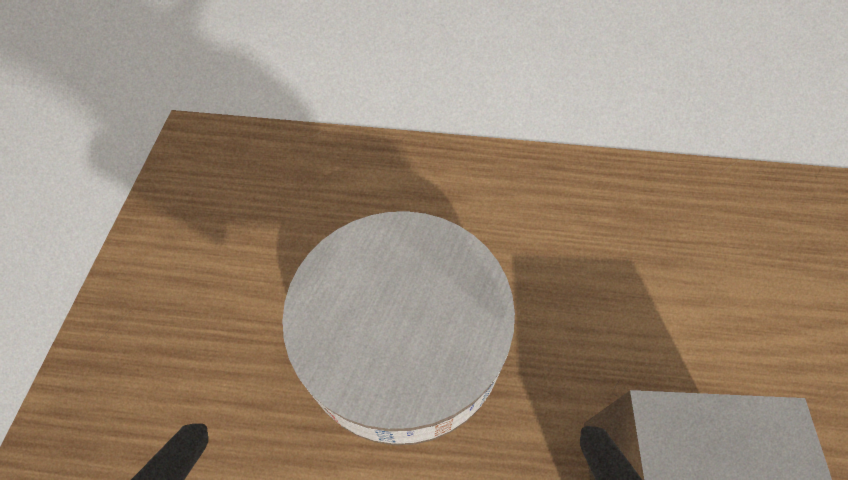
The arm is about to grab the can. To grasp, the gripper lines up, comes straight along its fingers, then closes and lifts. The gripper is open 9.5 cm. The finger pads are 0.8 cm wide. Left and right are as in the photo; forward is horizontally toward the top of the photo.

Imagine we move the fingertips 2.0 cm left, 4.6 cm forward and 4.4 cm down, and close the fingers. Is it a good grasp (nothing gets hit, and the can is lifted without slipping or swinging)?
No.
